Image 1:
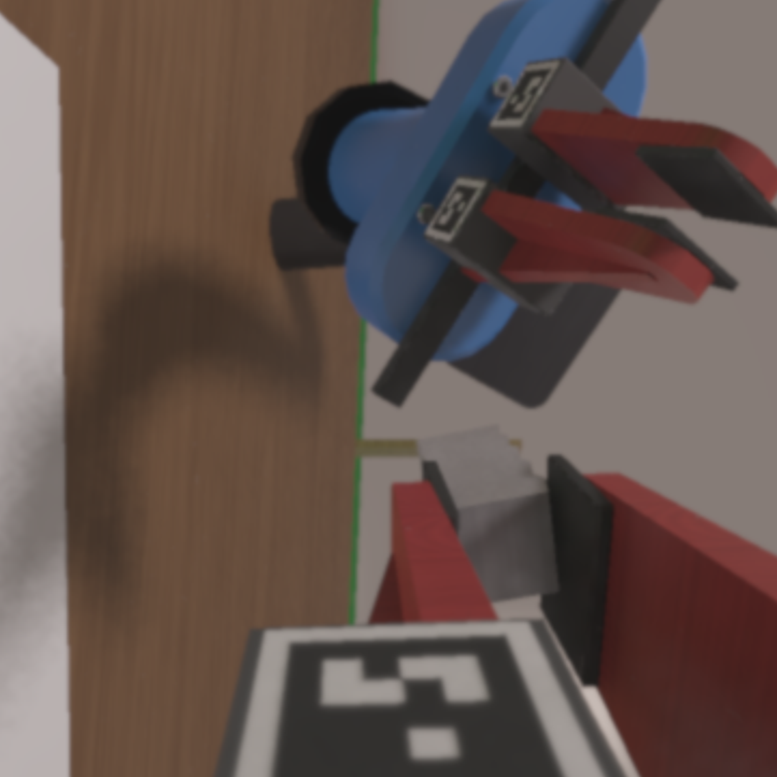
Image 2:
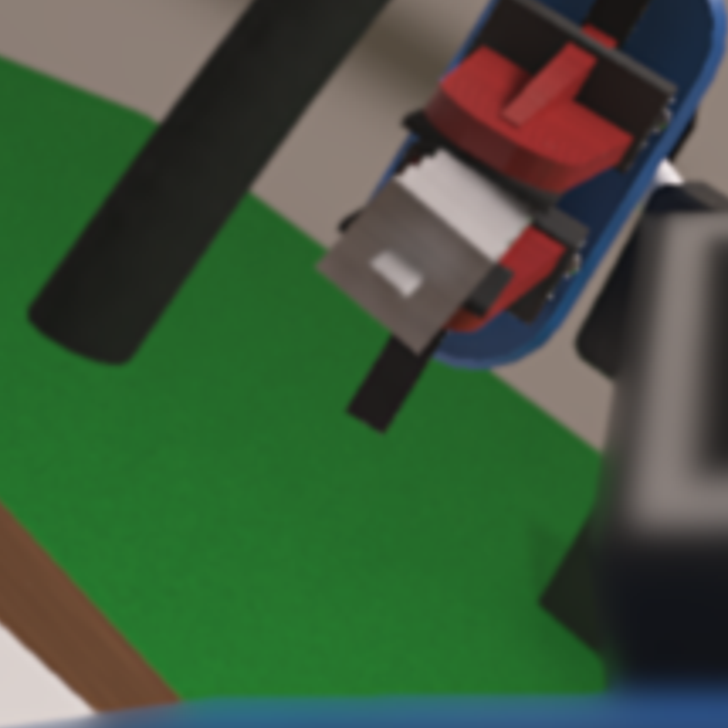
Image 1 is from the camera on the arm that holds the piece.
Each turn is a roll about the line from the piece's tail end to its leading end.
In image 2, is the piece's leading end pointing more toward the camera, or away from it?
toward
